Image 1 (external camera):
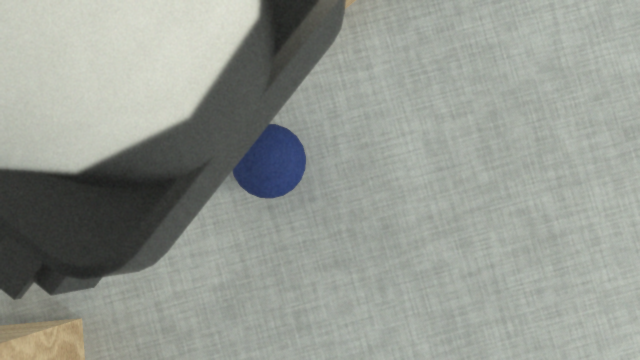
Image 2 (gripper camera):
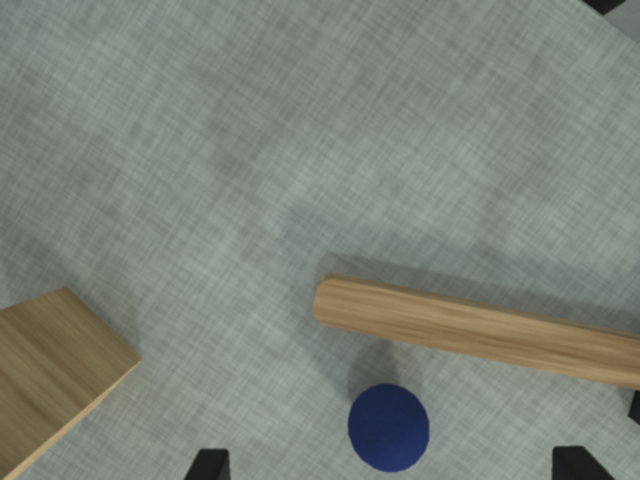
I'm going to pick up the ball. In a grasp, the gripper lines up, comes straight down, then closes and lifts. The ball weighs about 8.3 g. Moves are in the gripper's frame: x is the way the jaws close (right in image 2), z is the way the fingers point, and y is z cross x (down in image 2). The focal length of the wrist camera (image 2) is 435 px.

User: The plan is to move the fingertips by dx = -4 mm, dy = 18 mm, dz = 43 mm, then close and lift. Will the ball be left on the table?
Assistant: Yes

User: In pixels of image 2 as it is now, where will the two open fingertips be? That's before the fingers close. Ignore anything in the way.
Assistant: (253, 440) and (477, 438)

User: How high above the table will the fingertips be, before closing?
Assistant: 25 mm
